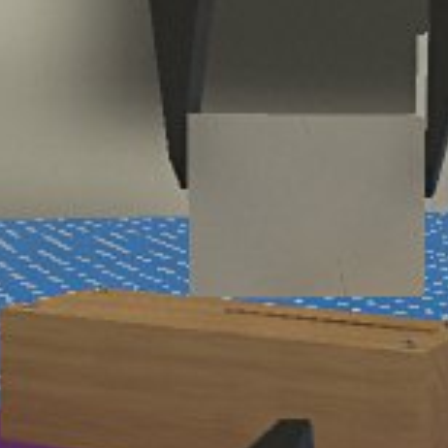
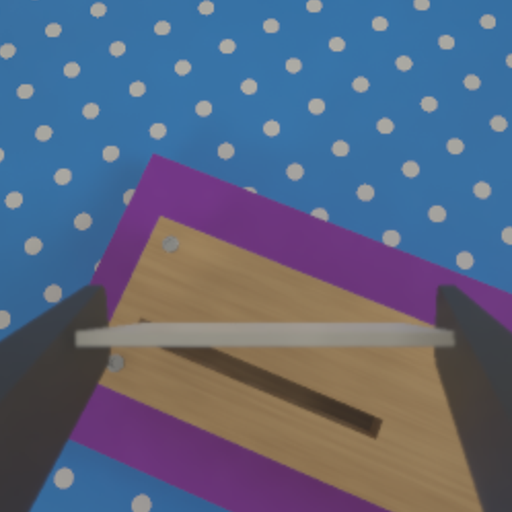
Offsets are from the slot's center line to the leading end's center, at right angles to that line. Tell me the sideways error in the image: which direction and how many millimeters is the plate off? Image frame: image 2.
Right, 4.5 mm
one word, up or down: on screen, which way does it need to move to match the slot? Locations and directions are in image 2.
down
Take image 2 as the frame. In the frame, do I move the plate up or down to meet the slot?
down
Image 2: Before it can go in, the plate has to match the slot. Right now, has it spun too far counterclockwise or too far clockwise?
counterclockwise
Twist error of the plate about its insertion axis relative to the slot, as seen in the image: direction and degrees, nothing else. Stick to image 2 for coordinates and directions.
counterclockwise 22°
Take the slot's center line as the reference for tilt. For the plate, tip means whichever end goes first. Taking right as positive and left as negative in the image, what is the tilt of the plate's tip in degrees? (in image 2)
-2°
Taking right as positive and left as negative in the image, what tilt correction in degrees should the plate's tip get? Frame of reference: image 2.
2°
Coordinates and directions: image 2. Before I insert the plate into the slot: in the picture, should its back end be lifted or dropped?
Lifted
